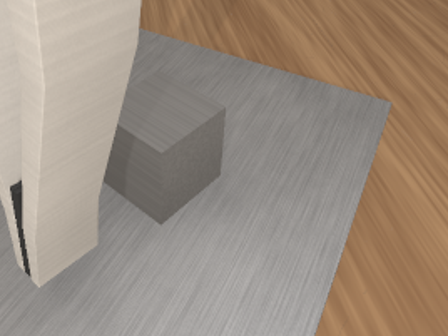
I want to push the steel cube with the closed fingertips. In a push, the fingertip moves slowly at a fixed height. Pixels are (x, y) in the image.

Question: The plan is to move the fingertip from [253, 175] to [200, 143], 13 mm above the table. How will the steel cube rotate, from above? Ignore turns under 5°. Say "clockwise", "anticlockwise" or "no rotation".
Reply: anticlockwise
